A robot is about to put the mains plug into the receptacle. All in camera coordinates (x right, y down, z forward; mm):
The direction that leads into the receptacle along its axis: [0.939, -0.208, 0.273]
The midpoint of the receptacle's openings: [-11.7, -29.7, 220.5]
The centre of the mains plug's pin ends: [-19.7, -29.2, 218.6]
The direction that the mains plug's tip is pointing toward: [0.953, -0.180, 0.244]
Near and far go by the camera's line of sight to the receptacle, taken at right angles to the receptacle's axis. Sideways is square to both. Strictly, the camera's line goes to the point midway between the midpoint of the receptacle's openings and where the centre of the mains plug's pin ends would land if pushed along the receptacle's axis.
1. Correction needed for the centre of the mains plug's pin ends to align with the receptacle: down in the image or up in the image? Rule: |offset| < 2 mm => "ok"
ok
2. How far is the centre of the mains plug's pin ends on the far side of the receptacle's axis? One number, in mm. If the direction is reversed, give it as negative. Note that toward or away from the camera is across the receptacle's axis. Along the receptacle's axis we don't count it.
0.5
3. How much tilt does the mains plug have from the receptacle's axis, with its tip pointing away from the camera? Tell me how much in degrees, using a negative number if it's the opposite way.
-2
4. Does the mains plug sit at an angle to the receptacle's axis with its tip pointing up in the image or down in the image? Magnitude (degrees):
down, 1°
